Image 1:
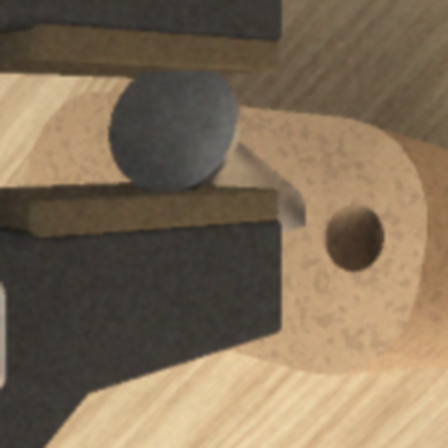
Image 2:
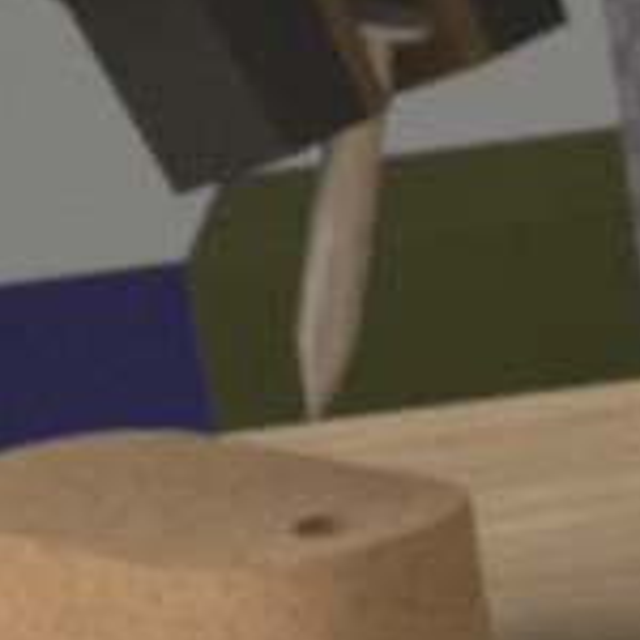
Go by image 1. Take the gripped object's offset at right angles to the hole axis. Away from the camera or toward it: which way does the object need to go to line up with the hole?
toward
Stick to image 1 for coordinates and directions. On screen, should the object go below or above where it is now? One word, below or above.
below
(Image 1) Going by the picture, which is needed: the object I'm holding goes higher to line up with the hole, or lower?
lower
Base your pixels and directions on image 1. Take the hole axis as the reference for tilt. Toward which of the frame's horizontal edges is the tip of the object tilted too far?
Toward the bottom edge
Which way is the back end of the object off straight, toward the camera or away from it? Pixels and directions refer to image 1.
Toward the camera, by 14°.
